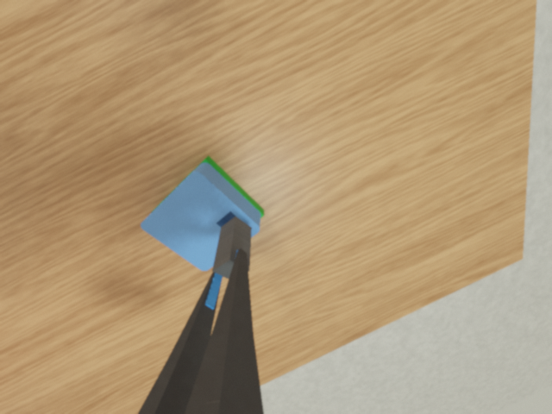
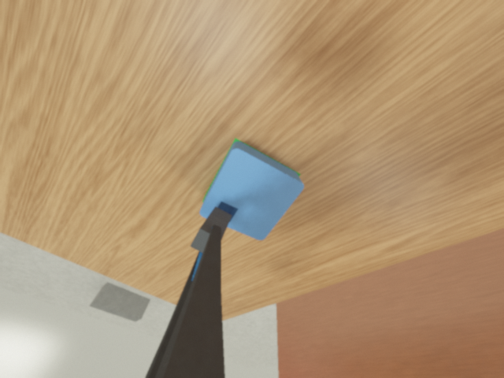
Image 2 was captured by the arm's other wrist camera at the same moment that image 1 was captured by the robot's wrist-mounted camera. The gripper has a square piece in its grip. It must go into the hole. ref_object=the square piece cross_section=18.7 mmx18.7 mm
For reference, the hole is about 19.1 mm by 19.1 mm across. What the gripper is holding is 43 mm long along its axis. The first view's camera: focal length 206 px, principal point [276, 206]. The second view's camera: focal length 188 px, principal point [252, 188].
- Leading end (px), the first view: [236, 227]
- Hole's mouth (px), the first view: [230, 224]
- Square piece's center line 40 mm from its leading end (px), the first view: [231, 266]
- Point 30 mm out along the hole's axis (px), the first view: [224, 244]
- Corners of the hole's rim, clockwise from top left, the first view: [215, 223], [230, 211], [245, 224], [231, 236]
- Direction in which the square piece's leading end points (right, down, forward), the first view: [-0.06, -0.64, 0.76]
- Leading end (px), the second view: [219, 218]
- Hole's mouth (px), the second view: [225, 211]
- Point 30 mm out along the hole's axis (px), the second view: [222, 231]
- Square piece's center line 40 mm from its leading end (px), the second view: [206, 240]
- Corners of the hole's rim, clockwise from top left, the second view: [221, 201], [238, 208], [229, 222], [213, 215]
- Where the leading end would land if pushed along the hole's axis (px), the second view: [220, 214]
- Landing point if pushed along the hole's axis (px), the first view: [237, 223]
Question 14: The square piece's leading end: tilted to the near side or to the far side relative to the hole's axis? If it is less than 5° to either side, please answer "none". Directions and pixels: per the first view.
Near side
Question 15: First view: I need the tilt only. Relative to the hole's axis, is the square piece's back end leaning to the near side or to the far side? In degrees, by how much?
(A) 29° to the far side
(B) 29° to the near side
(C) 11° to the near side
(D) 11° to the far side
D
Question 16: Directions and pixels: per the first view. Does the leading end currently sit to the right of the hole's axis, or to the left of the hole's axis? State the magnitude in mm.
Right, 5.5 mm
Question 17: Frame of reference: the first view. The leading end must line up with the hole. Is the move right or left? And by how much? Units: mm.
Left, 5.5 mm
